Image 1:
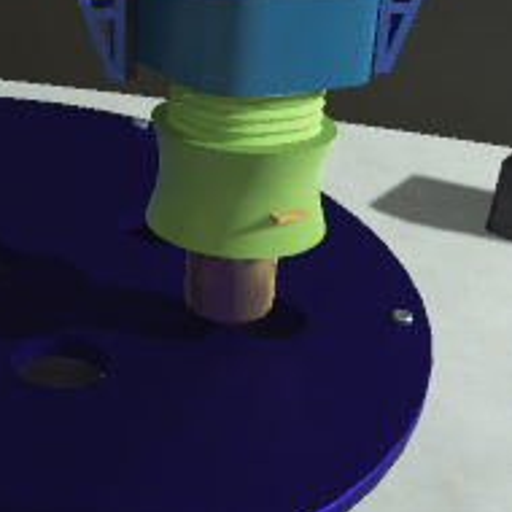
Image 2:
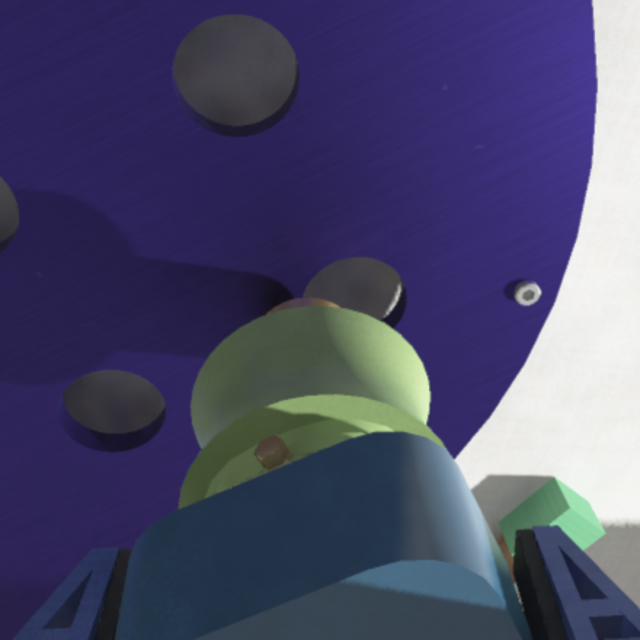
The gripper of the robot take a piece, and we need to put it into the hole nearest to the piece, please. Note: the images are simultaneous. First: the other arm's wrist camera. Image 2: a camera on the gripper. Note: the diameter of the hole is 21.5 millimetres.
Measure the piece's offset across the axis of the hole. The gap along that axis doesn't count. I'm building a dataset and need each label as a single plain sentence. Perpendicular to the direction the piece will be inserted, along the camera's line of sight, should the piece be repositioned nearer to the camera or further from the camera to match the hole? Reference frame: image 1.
It should be repositioned further from the camera.
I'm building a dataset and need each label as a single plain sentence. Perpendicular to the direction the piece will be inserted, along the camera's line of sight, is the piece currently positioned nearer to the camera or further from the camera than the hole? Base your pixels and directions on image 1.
It is positioned nearer to the camera.
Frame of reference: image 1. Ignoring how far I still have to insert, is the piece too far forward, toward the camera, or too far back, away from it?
It's too far forward.
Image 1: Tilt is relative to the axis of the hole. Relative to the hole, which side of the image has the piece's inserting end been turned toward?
Right
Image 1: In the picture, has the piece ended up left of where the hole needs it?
Yes
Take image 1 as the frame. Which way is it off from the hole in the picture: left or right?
Left
